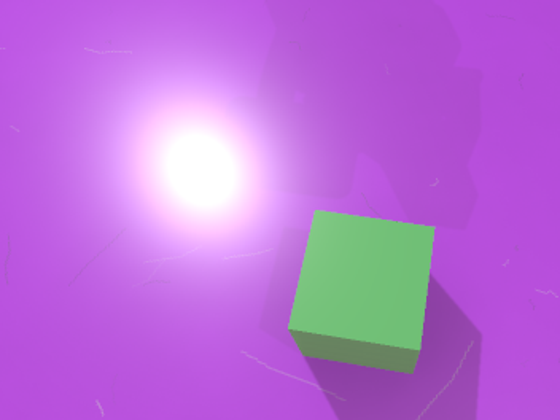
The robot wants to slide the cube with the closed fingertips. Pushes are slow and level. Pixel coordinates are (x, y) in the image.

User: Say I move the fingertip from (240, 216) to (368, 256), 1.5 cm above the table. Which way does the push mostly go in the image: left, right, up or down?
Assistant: right

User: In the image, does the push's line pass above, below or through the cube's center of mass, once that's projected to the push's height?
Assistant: Above it

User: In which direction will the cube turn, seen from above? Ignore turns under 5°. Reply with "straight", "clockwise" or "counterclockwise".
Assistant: clockwise
